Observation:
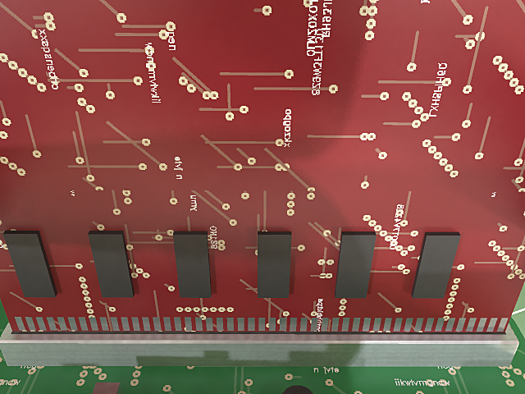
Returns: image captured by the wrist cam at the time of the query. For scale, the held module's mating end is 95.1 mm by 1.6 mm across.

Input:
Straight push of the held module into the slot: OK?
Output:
Yes. It's lined up and straight, so guide it straight in.
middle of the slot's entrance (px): (259, 329)
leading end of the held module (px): (259, 329)
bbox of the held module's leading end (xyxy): [25, 325, 492, 332]
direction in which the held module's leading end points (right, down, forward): [-0.01, 0.84, 0.54]
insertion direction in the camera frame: [0.00, 0.84, 0.54]
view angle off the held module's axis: 43 degrees
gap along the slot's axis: 0.2 mm
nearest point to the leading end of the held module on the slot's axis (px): (259, 329)
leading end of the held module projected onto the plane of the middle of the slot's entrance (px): (259, 329)
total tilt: 0 degrees
